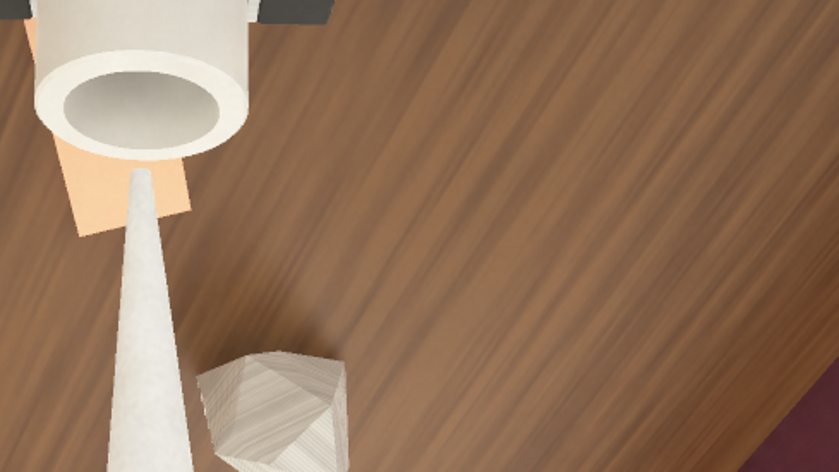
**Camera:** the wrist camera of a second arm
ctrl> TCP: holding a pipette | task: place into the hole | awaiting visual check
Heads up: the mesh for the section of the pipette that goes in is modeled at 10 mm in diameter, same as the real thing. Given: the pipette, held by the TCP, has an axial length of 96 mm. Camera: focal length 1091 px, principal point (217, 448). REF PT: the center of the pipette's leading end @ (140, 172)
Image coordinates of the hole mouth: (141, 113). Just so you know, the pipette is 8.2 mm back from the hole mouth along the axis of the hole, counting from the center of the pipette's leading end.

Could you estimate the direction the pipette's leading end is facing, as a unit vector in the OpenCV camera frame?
[-0.04, -0.98, 0.20]
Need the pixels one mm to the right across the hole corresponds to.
9.7
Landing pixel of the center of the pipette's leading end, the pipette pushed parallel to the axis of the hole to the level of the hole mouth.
(141, 96)
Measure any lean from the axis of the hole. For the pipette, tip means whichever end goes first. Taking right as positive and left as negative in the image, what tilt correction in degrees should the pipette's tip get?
2.3°
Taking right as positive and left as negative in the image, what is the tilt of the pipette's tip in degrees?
-2.3°
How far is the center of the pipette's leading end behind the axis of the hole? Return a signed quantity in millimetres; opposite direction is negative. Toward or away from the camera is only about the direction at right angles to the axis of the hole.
-3
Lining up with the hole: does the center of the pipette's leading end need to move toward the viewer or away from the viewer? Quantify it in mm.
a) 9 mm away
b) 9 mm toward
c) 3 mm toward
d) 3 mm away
d
